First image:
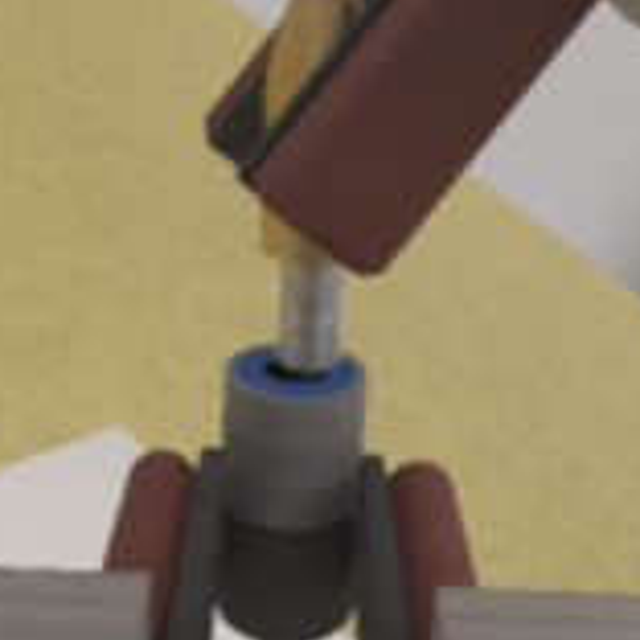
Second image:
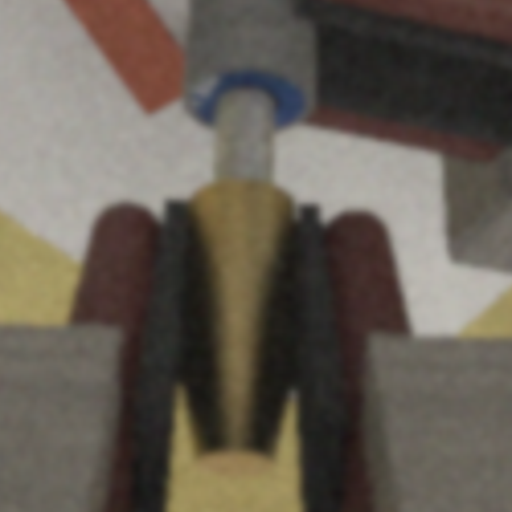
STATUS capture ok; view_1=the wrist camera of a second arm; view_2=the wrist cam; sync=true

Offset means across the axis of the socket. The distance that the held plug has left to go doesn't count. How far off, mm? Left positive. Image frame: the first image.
-1.0 mm
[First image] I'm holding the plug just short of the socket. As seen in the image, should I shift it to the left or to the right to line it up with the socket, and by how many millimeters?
To the left, 1.0 mm
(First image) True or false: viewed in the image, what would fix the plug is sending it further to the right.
False
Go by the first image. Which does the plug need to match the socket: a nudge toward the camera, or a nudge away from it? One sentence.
It needs a nudge toward the camera.
